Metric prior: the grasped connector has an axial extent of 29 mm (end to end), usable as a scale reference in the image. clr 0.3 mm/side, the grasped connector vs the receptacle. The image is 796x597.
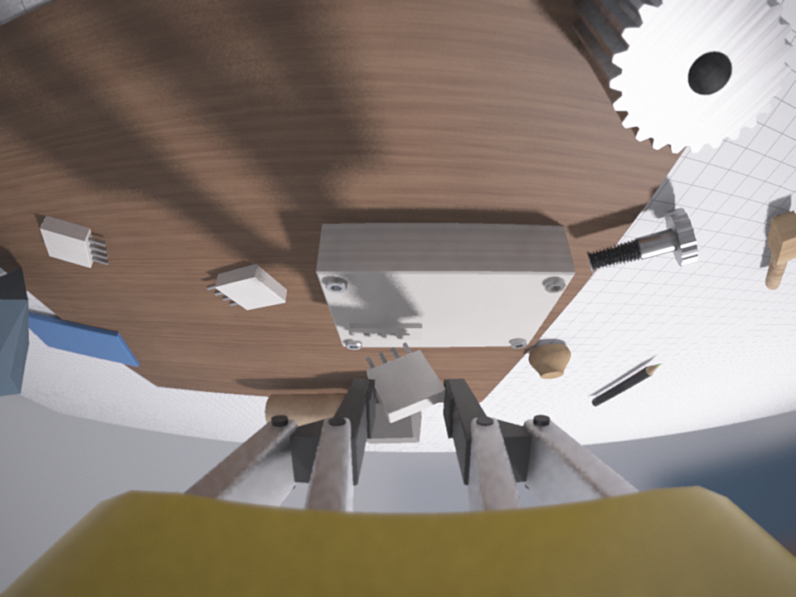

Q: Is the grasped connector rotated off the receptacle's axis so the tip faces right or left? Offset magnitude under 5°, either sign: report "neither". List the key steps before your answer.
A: Tip at [386, 350]
20 mm back along its center line: [407, 388]
If it were straight, that would be at [385, 401]
The difference has a component of 21.7 px right
At about 2.79 px/mm, that's 21.7 / 2.79 = 7.8 mm
Its tail end leans asin(7.8 / 20) = 23° that way, so its tip points left
Answer: Left
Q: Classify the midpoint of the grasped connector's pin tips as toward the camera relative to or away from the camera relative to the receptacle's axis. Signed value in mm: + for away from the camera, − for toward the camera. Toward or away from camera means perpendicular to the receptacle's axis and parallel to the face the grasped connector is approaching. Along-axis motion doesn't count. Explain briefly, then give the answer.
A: Tip at [386, 350], receptacle at [386, 334]
Gap along the axis ≈ 5.1 mm
Pushed straight in, it lands at [386, 338]
Its miss has a component of 3.9 px away from the camera
Scale that way ≈ 1.01 px/mm
Offset = 3.9 / 1.01 = 3.9 mm
Answer: 3.9
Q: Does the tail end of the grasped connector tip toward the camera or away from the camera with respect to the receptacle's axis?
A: Toward
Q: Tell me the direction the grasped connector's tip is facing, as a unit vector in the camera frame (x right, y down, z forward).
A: [-0.39, -0.58, 0.71]
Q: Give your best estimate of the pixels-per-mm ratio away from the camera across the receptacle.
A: 1.0
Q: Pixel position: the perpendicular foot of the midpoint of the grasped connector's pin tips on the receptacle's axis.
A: [386, 347]
